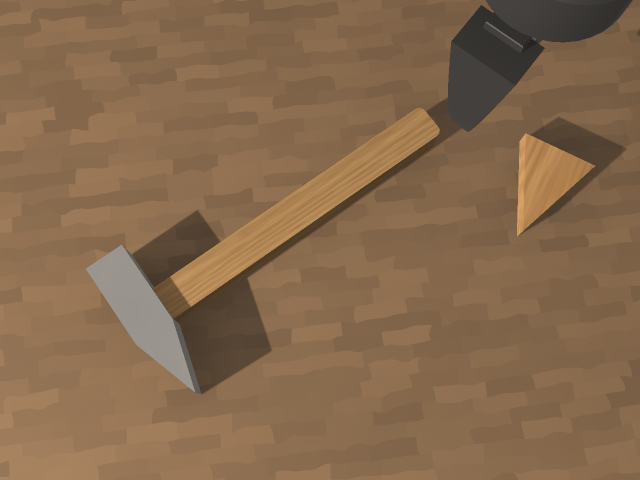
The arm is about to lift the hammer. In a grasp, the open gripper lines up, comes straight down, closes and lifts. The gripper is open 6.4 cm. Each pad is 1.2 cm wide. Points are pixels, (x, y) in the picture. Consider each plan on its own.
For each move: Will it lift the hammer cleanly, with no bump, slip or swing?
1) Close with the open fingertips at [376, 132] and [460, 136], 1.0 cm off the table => No
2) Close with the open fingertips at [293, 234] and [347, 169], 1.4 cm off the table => No
